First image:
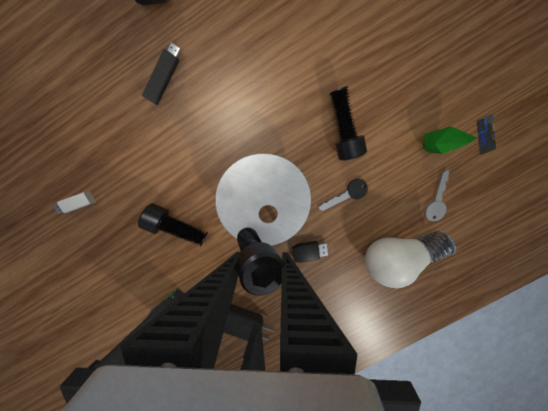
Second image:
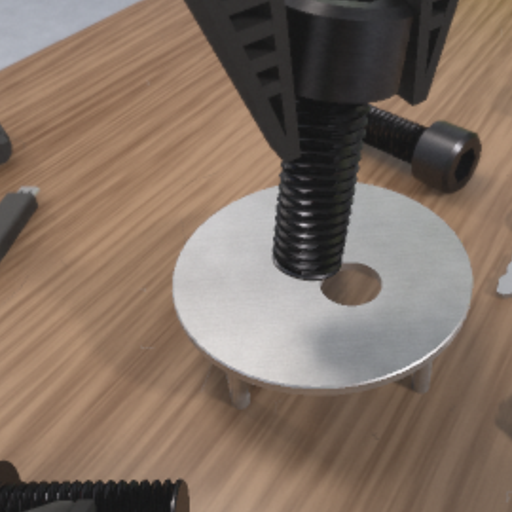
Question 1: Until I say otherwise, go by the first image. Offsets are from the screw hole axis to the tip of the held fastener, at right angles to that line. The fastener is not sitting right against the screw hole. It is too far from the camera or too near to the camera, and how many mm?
Too far from the camera, by 10.2 mm.
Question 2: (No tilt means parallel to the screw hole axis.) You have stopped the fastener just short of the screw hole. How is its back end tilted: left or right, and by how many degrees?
Right, 11°
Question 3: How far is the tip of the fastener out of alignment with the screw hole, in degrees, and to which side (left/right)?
11 degrees, left
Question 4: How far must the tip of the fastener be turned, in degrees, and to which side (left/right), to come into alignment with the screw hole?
11 degrees, right
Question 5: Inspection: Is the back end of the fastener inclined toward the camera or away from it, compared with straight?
The back end is inclined 3° toward the camera.
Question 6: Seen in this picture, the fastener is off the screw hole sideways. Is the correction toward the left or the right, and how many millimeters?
Toward the right, 17.1 mm
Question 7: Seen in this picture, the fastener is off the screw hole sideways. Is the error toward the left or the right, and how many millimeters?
Toward the left, 17.1 mm
